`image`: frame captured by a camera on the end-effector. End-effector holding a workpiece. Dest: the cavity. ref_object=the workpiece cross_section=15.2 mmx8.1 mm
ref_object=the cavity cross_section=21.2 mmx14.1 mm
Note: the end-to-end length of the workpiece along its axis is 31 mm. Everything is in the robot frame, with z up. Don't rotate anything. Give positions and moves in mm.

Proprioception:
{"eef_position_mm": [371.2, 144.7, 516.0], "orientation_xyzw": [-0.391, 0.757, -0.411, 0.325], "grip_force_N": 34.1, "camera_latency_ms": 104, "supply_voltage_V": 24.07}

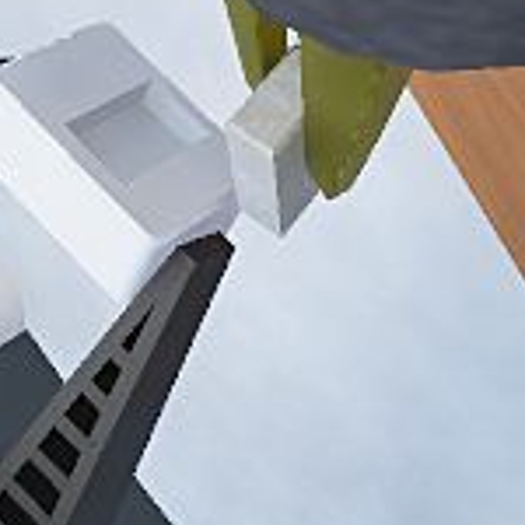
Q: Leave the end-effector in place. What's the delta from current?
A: [0.0, 0.0, 0.0]
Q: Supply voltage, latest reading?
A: 24.07 V
